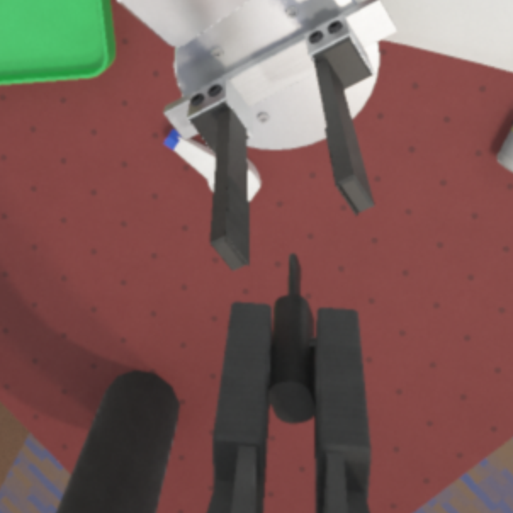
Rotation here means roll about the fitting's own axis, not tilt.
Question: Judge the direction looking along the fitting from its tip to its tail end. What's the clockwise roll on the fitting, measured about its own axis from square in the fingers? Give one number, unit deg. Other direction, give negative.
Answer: 18
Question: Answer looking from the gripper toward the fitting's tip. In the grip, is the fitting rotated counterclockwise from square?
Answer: yes
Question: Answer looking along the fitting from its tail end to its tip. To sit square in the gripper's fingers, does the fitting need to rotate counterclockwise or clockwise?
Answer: clockwise
